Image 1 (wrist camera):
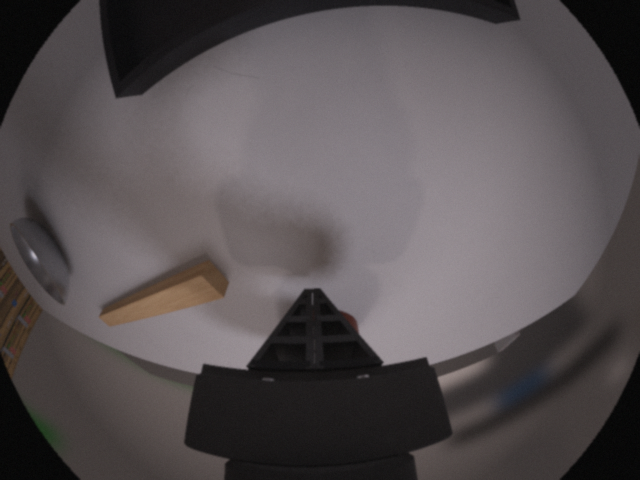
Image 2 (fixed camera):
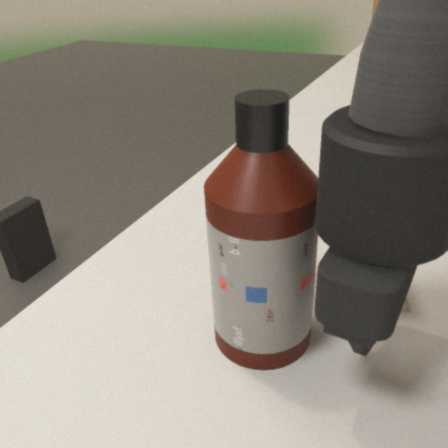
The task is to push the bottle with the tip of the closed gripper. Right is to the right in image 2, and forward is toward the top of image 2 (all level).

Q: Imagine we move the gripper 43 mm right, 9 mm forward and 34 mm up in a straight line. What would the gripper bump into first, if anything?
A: Nothing
